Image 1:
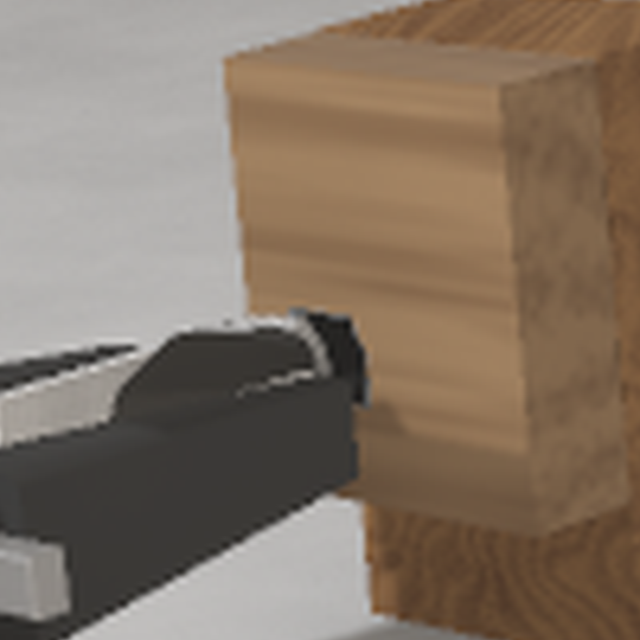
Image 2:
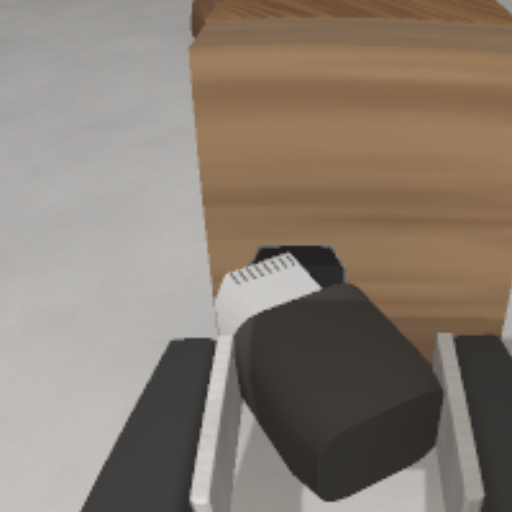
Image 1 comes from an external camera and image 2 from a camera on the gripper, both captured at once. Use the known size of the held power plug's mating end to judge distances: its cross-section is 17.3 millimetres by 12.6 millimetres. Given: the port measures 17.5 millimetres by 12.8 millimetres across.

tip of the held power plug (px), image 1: (270, 358)
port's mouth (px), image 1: (324, 356)
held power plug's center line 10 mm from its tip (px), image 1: (250, 380)
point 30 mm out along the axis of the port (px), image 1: (169, 406)
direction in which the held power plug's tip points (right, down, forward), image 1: [0.31, -0.34, 0.89]
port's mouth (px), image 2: (296, 275)
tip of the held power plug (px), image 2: (259, 290)
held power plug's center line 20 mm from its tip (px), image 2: (314, 360)
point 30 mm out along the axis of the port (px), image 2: (289, 392)
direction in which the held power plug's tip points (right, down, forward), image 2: [-0.51, -0.60, 0.61]
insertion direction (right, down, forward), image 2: [-0.02, -0.65, 0.76]
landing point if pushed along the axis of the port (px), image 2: (261, 275)
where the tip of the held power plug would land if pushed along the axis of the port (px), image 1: (294, 350)
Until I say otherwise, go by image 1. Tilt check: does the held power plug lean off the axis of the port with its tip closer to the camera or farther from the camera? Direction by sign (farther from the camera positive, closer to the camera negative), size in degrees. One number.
28
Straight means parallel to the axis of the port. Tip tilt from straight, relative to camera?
28° away from the camera.
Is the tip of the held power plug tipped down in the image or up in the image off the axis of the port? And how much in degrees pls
12° up
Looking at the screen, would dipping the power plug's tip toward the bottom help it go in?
Yes
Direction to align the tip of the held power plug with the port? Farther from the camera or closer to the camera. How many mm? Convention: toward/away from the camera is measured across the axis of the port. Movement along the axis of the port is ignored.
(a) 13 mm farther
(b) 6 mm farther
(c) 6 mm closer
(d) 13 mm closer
c
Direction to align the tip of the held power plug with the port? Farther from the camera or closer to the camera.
closer
